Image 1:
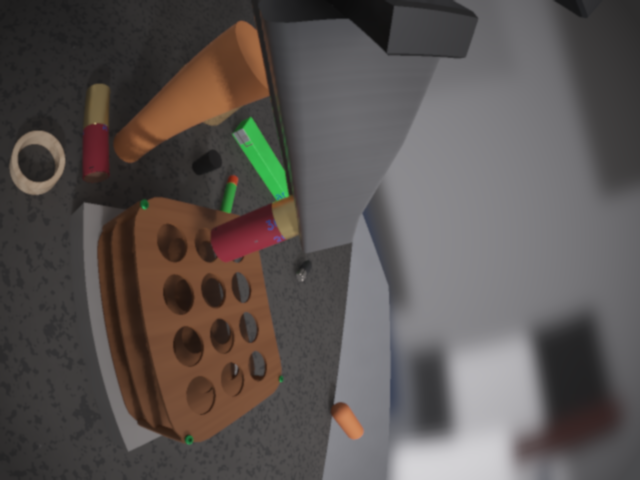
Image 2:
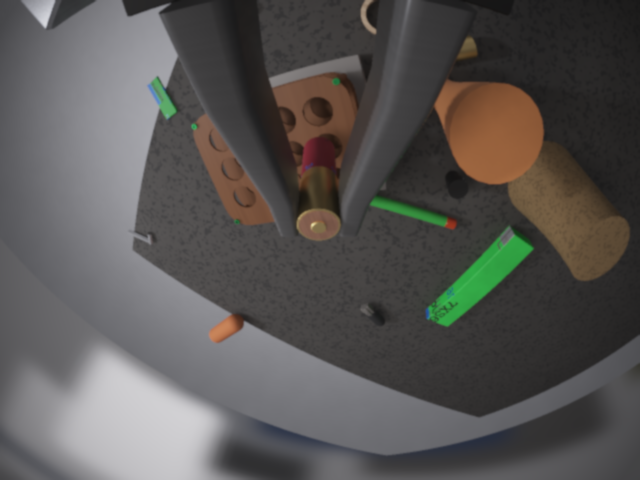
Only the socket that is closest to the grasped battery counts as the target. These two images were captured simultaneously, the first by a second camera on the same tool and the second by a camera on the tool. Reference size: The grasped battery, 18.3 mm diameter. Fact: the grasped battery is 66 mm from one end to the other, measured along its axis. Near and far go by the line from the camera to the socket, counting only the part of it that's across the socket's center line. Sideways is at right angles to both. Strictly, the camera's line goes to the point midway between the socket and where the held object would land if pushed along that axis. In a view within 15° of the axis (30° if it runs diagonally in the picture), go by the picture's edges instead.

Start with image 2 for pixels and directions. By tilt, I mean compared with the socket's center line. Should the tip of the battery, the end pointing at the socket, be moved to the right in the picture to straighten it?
Yes
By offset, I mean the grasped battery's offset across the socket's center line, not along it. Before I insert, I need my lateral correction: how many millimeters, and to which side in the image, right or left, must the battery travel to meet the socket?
4 mm, right
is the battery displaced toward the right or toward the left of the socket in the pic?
toward the left
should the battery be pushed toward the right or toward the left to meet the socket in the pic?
toward the right
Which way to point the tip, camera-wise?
Away from the camera.
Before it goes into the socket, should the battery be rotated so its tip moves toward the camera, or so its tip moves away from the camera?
It should be rotated so its tip moves away from the camera.
